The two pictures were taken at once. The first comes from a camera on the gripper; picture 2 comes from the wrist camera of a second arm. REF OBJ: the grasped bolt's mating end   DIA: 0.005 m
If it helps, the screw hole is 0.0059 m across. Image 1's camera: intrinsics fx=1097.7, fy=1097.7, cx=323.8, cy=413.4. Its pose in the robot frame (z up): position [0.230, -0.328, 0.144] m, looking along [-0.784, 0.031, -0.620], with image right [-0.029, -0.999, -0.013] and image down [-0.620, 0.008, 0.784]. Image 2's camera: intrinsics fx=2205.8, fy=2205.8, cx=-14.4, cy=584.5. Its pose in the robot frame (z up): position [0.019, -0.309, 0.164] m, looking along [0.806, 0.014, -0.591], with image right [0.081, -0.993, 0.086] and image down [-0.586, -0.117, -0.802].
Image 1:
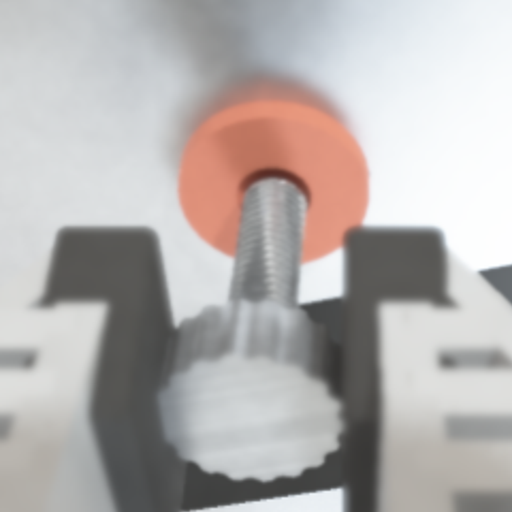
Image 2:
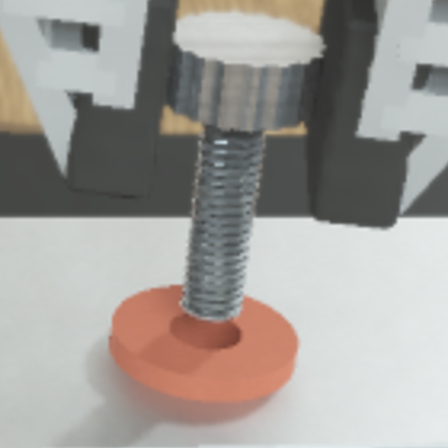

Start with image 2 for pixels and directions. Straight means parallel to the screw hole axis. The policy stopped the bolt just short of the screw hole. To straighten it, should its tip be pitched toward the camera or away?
Its tip should be pitched away from the camera.

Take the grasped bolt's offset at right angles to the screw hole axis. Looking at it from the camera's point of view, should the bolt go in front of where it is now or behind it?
front

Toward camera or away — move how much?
0.7 mm toward the camera.

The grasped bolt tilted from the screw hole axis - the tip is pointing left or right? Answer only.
right

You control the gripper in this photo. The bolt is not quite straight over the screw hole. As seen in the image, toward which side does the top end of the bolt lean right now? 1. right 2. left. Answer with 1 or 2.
2
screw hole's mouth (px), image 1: (273, 197)
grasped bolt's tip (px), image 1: (274, 204)
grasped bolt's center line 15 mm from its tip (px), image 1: (258, 342)
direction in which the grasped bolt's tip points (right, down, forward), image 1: [0.04, -0.75, 0.66]
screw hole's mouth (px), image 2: (205, 330)
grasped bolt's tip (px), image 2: (210, 308)
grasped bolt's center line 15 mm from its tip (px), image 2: (234, 129)
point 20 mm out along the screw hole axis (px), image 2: (244, 96)
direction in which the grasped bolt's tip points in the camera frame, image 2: [-0.06, 0.84, 0.54]
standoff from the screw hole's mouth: 1.6 mm
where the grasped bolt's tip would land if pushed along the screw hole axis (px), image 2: (207, 326)
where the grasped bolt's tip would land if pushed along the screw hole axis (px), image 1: (275, 190)
